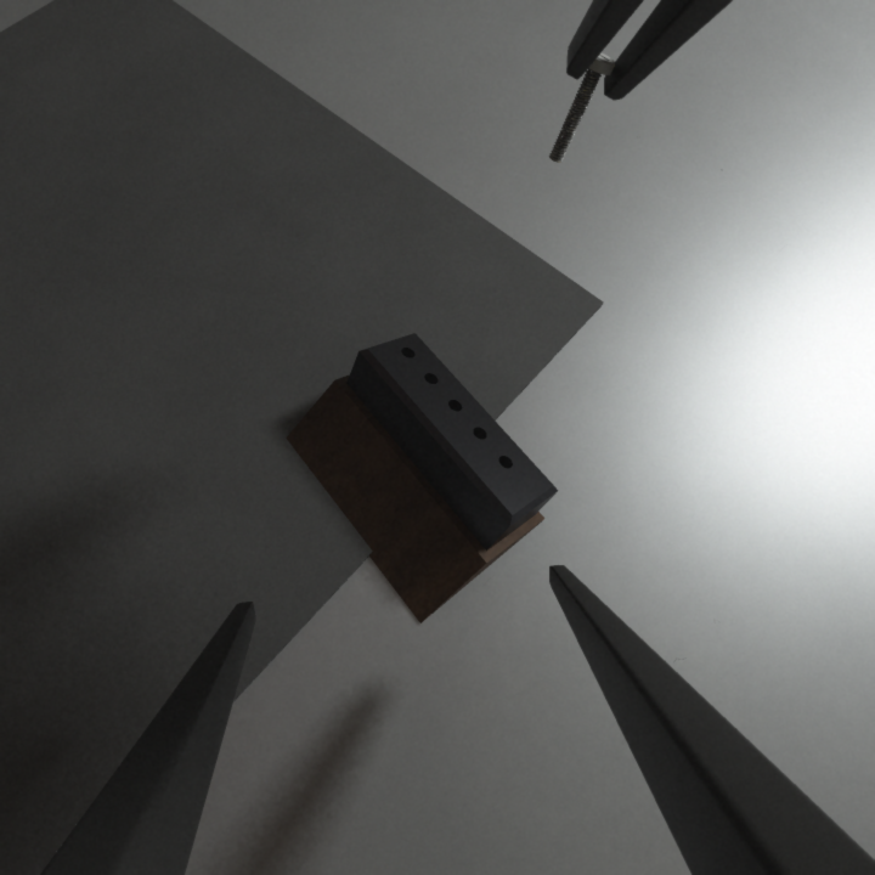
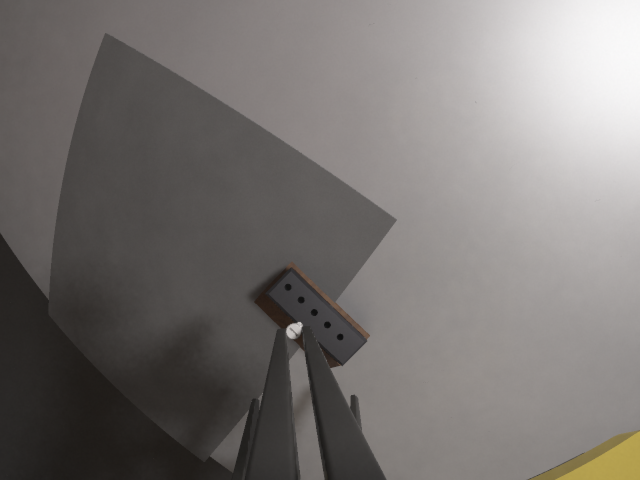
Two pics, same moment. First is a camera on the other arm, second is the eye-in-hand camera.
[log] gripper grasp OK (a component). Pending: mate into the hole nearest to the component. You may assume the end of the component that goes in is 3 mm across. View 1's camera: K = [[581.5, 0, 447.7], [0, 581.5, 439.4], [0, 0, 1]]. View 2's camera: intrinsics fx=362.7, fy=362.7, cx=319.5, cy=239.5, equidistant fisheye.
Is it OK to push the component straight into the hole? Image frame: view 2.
Not yet. Tilt the component's rear end 4.2 degrees to the right and 2.5 degrees toward the bottom of the picture, pivoting on its leading end. Shift the component 3.3 mm toward the top of the picture. Then slide it straight in.

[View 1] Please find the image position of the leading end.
(555, 159)

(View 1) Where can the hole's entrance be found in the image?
(431, 378)

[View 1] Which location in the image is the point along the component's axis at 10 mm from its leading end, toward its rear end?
(578, 107)

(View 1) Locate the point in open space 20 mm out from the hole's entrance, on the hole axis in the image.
(457, 328)

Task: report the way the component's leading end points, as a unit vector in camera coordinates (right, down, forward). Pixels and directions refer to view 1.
[-0.31, 0.64, 0.70]

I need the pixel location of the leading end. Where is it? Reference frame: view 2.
(298, 325)

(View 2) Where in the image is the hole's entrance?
(301, 299)

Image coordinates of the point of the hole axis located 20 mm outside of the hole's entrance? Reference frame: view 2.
(300, 303)

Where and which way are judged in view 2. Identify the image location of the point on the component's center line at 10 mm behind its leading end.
(296, 328)

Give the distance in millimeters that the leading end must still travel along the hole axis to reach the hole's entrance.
69.9 mm

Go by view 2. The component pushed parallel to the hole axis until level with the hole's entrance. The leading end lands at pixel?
(301, 305)

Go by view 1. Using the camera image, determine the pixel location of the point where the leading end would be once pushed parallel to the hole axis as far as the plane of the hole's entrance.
(432, 386)
